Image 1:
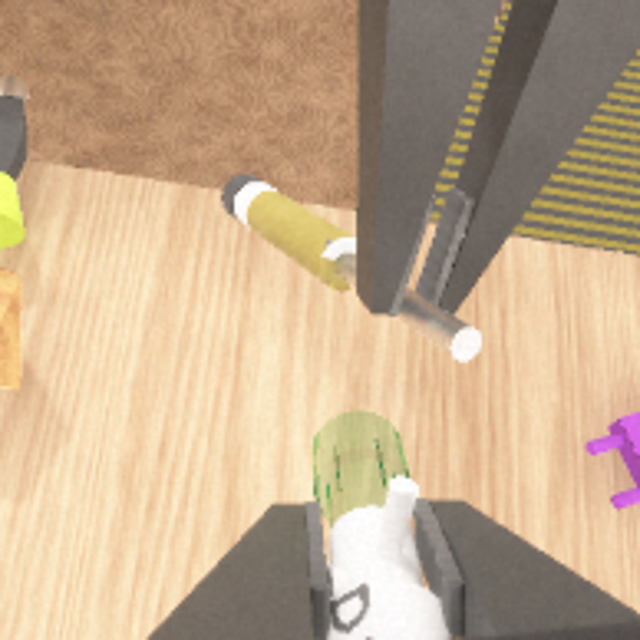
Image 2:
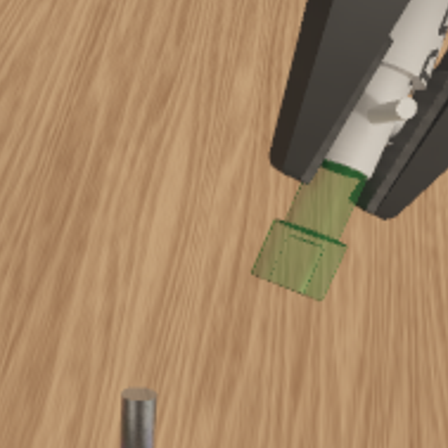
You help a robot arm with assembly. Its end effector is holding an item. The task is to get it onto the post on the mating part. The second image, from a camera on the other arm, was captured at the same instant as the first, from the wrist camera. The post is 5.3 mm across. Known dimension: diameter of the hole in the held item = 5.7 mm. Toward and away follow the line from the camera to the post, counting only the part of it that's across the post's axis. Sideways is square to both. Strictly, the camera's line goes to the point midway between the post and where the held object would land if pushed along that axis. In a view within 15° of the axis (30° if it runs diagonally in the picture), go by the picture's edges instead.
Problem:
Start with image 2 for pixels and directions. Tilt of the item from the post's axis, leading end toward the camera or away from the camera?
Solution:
Toward
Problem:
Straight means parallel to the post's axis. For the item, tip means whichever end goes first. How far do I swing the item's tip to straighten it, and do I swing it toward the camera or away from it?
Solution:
11°, away from the camera
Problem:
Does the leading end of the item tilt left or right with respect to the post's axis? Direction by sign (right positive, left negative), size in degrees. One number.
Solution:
-19
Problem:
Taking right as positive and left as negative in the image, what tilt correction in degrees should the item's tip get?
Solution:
19°
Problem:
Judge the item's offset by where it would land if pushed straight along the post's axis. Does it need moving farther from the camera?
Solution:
No.
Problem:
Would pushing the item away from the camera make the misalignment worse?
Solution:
Yes
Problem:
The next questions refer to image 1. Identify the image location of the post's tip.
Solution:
(466, 344)
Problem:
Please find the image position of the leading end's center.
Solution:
(356, 450)
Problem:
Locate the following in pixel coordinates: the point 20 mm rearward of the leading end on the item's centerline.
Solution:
(371, 548)
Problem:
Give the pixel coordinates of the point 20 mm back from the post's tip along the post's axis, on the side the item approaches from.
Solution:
(551, 401)
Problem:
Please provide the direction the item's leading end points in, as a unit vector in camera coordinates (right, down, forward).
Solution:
[-0.01, -0.35, 0.94]
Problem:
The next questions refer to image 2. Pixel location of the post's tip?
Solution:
(139, 394)
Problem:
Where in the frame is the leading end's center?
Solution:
(285, 288)
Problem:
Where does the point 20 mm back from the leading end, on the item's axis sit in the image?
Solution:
(341, 163)
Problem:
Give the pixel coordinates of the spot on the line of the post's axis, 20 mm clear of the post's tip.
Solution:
(143, 258)
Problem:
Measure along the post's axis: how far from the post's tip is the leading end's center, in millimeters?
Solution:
14 mm
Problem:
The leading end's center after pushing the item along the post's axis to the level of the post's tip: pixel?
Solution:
(277, 370)
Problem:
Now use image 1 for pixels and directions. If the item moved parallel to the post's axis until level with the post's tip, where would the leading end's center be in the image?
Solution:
(313, 405)
